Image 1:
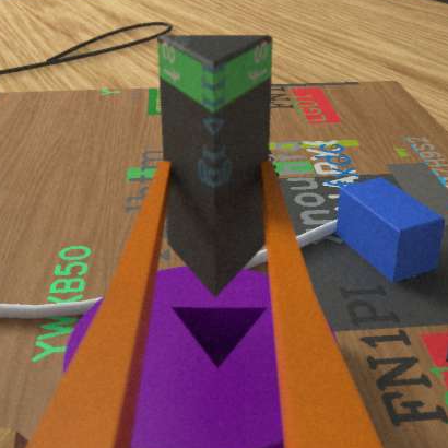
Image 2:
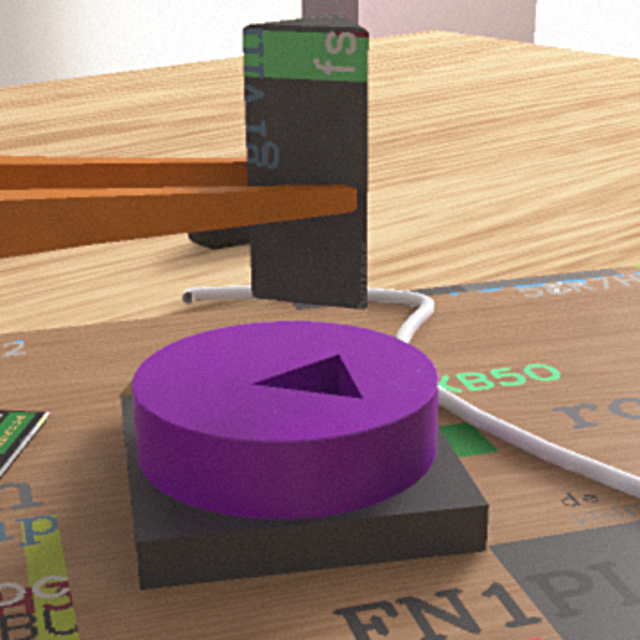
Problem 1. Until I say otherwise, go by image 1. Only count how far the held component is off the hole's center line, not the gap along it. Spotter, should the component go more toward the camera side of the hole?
Yes
